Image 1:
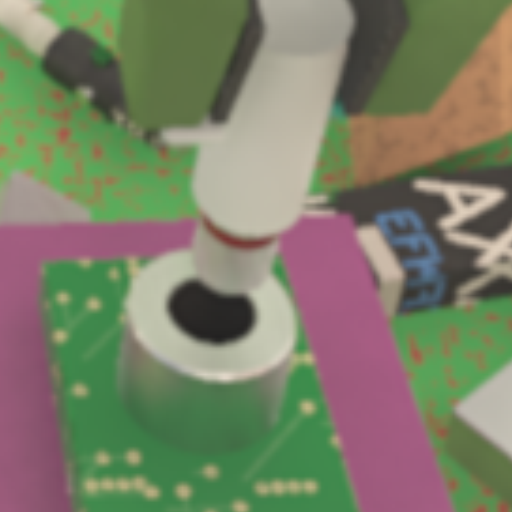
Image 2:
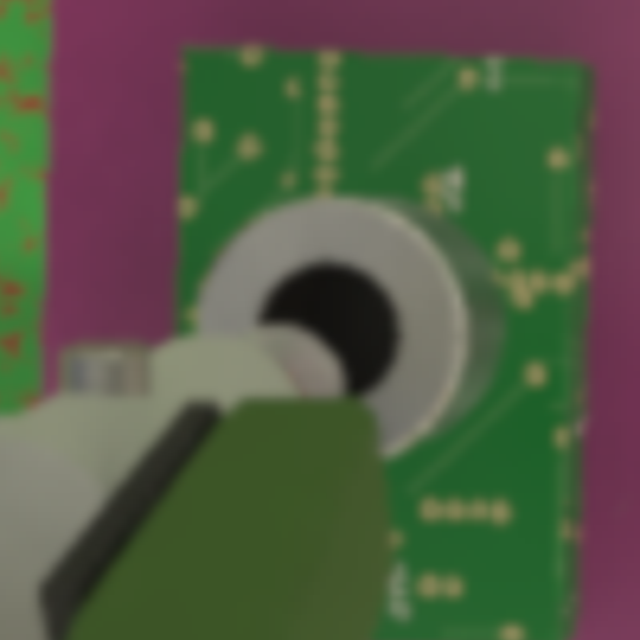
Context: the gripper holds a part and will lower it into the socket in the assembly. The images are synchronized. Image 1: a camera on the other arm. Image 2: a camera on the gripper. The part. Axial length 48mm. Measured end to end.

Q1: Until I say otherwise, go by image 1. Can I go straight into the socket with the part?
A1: Not yet. Swing the part's rear end 2.4 deg left and 6.0 deg farther from the camera, pivoting on its tip. Move the part 1.4 mm left and 3.3 mm farther from the camera. Then guide it straight in.
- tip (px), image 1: (230, 263)
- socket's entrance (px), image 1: (211, 310)
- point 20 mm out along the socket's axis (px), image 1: (229, 206)
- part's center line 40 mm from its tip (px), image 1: (280, 58)
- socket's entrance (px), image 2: (328, 333)
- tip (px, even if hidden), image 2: (279, 389)
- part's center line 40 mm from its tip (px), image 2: (64, 522)
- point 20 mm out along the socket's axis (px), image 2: (247, 349)
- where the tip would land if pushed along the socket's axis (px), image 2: (329, 375)
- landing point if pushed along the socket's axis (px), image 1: (218, 330)
